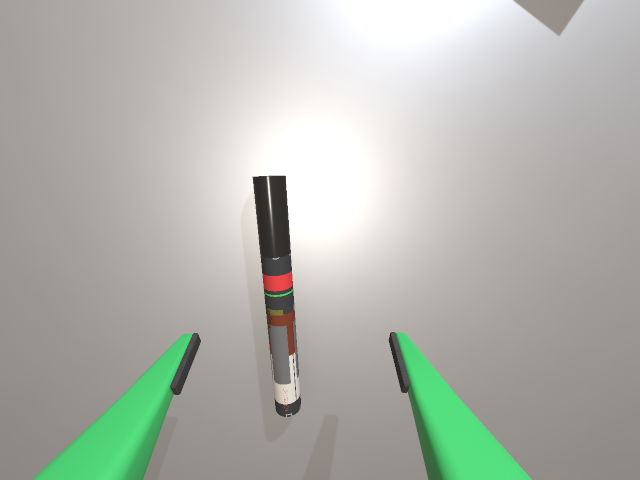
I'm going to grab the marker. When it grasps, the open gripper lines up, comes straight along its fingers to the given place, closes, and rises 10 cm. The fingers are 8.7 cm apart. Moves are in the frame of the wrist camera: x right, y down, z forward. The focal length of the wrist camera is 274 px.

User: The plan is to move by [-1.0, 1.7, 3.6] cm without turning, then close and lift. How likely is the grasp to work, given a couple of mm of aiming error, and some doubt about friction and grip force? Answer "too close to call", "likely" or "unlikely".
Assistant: likely

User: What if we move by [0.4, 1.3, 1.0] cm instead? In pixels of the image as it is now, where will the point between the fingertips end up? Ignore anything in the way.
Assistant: [305, 354]

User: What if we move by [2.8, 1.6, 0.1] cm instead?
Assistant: [355, 368]

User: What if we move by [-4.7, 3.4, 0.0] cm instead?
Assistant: [192, 409]

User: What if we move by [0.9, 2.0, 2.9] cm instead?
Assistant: [314, 353]
